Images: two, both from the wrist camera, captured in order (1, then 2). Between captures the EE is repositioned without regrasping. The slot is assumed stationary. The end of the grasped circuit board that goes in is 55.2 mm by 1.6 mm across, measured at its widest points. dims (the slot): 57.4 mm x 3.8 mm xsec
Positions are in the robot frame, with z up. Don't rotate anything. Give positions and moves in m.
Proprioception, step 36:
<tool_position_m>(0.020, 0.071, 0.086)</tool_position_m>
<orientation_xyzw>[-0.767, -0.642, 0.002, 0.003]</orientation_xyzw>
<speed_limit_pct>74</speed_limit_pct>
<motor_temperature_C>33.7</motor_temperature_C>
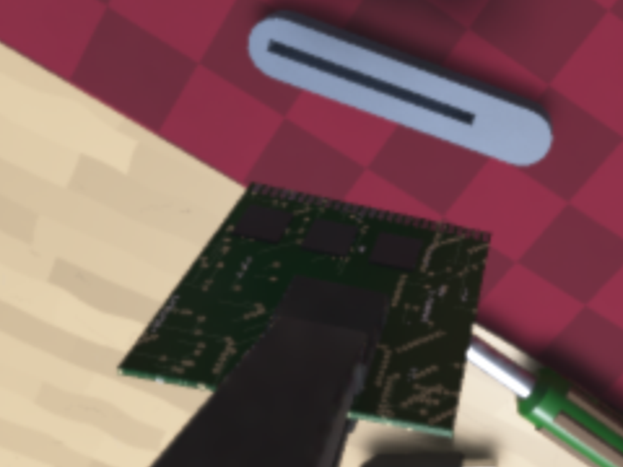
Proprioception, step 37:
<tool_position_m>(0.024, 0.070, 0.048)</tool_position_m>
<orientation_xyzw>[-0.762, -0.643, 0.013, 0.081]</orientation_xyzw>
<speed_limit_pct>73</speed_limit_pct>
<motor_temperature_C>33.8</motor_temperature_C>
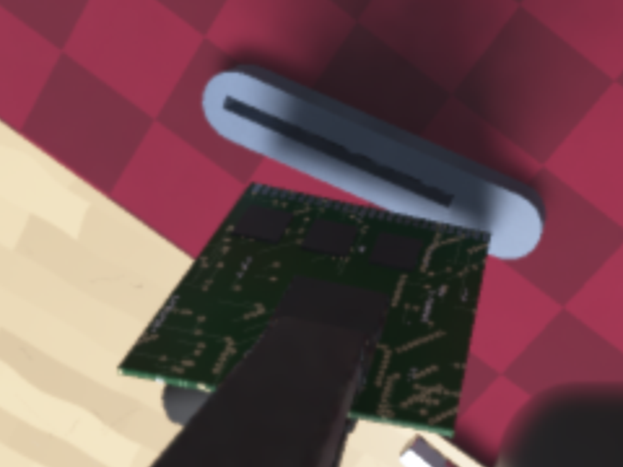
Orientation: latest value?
[-0.762, -0.643, 0.013, 0.081]
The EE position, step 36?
(0.020, 0.071, 0.086)
